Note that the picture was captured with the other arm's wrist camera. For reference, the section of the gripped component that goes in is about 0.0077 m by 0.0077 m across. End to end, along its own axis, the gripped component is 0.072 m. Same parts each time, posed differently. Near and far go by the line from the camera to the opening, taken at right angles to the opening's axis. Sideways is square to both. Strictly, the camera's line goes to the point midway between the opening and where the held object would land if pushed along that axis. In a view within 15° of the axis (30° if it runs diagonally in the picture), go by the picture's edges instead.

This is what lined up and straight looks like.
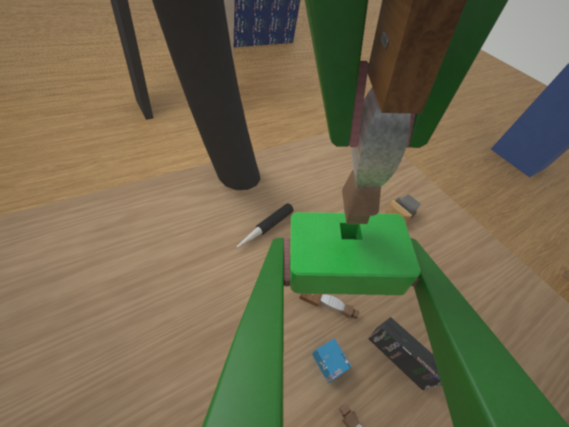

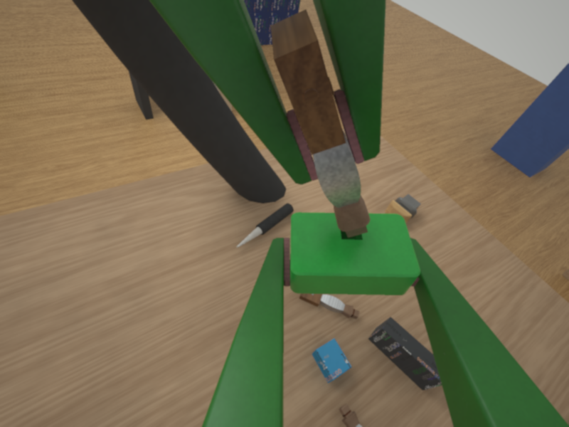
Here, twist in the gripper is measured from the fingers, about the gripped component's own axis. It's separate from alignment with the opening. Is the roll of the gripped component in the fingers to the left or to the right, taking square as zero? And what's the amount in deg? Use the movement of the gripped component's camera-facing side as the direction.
3.7° left
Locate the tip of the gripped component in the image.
(355, 227)
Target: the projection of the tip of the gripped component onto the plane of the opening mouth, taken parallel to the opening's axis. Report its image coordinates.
(354, 231)
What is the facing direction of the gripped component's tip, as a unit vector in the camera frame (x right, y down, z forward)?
[0.36, 0.60, 0.71]

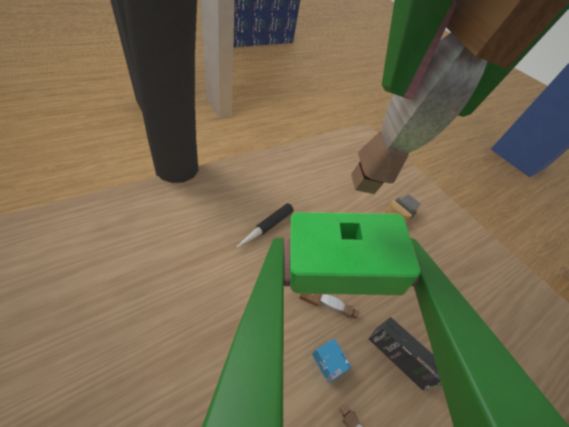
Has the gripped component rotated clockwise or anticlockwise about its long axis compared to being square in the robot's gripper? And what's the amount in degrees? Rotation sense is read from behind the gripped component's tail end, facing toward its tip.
0.0°
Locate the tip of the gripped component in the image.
(362, 184)
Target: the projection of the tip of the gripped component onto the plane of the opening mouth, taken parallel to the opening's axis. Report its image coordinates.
(351, 221)
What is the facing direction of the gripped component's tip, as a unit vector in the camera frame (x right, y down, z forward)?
[-0.32, 0.61, 0.73]

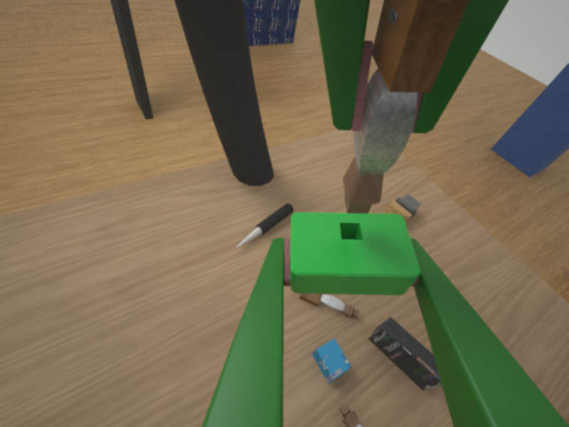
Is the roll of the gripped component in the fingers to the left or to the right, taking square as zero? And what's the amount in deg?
5.0° right
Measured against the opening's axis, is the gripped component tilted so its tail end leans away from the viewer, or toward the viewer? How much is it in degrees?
0.8° away
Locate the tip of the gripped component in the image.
(355, 205)
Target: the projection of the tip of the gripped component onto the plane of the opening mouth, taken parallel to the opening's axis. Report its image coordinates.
(349, 227)
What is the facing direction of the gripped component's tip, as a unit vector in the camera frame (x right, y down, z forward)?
[-0.02, 0.65, 0.76]

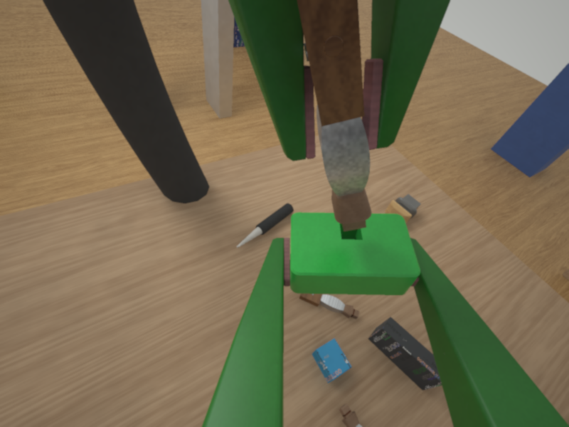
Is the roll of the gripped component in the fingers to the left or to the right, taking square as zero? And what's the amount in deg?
11.0° left
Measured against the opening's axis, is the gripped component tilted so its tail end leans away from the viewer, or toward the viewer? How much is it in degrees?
6.0° toward
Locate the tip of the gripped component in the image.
(352, 221)
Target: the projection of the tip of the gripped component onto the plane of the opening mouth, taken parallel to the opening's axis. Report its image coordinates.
(347, 240)
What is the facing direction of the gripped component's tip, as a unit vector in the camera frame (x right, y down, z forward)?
[0.26, 0.61, 0.75]
